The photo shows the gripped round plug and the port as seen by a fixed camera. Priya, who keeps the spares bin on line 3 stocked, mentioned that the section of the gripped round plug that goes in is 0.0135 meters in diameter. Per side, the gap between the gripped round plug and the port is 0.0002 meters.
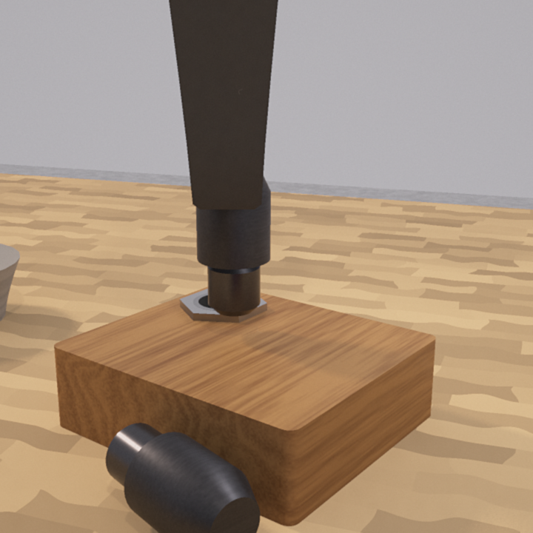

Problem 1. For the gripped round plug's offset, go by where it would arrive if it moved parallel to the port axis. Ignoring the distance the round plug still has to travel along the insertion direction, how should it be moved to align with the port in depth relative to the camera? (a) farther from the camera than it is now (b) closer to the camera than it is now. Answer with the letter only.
a

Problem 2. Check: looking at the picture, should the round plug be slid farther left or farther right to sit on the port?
Farther left

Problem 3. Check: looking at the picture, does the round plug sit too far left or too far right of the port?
Too far right

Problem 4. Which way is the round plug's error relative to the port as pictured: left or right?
Right
